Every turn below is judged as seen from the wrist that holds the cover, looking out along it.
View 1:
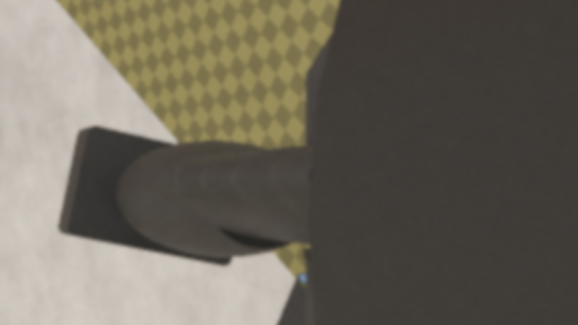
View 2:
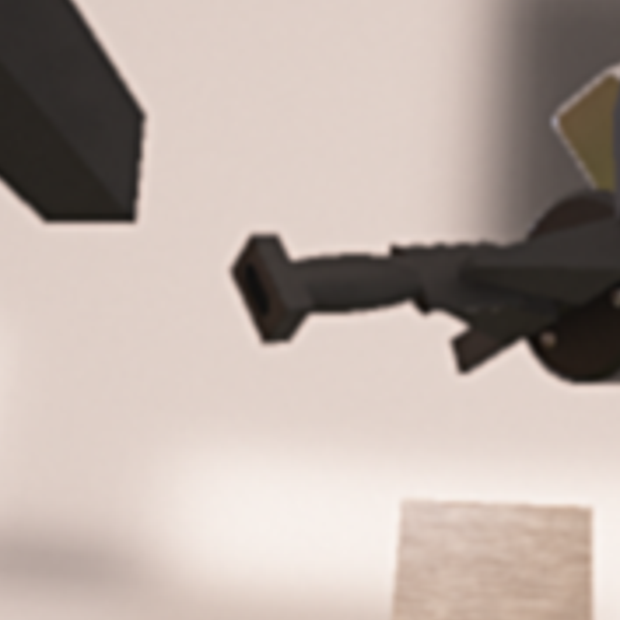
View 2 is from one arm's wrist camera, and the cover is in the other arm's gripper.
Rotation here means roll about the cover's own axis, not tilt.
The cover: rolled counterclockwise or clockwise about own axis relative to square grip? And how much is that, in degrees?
Clockwise, 12°
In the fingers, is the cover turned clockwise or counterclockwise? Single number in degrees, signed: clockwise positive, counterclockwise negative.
12
